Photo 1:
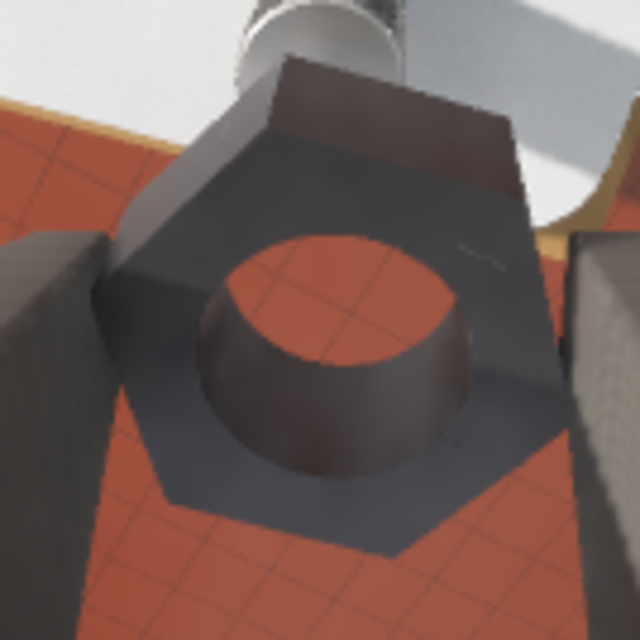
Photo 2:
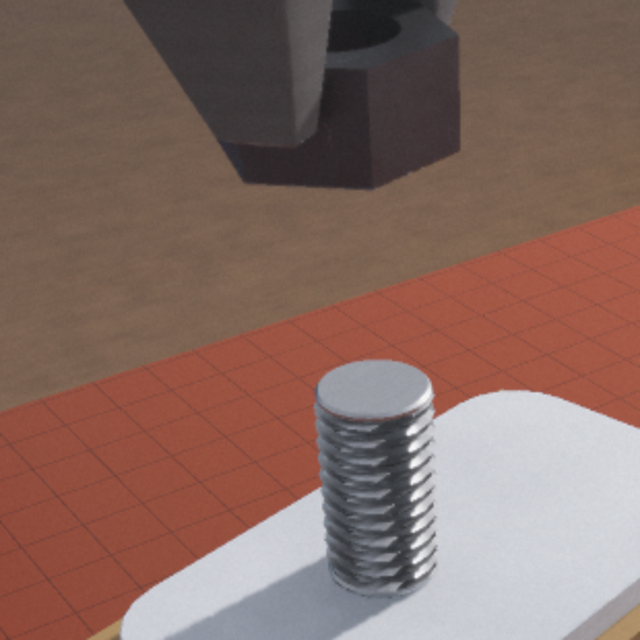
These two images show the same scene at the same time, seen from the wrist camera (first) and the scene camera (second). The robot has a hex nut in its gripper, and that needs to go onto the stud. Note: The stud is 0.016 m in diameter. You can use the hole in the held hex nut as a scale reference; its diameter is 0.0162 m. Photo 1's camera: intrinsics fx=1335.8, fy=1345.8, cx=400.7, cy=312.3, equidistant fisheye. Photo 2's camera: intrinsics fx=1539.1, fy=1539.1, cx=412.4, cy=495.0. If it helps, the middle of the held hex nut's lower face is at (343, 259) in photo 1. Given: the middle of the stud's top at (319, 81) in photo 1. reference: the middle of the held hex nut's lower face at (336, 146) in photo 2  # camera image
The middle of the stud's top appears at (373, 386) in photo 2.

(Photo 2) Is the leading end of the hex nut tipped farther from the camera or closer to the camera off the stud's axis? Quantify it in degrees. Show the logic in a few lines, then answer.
Leading end at (336, 146)
10 mm back along its center line: (331, 62)
If it were straight, that would be at (331, 62)
The difference has a component of 0.1 px closer to the camera
At about 2.72 px/mm, that's 0.1 / 2.72 = 0.0 mm
Its rear end leans asin(0.0 / 10) = 0° that way
Answer: 0°
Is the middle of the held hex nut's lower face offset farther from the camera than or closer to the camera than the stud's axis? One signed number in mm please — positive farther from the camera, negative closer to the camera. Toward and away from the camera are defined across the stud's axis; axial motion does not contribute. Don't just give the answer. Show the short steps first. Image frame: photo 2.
Photo 2: leading end at (336, 146), stud at (373, 386)
Photo 1: leading end at (343, 259), stud at (319, 81)
Let g be the gap along the axis, d the offset away from photo 2's camera, and s the offset to the right in photo 2
s ≈ -2.7 mm
In photo 2 it looks 28.1 mm out along the axis: 0.87 g + 0.48 d = 28.1
In photo 1 it looks 3.6 mm across the axis (right is positive): -0.77 d - 0.63 s = 3.6
Solving: g = 33.7 mm, d = -2.5 mm
Answer: -2.5
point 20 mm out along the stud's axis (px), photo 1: (305, 165)
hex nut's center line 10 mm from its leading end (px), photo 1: (337, 332)
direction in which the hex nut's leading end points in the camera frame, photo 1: [0.00, -0.47, 0.88]
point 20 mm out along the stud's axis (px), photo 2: (365, 244)
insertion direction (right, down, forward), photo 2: [0.04, 0.84, 0.55]
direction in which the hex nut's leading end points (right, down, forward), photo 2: [0.03, 0.84, 0.55]
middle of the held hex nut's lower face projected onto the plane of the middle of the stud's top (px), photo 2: (352, 396)
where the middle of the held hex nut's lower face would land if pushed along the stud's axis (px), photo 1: (358, 94)
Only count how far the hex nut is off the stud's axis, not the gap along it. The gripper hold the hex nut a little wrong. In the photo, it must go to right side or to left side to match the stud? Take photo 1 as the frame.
Left side
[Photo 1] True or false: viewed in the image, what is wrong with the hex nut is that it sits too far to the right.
True
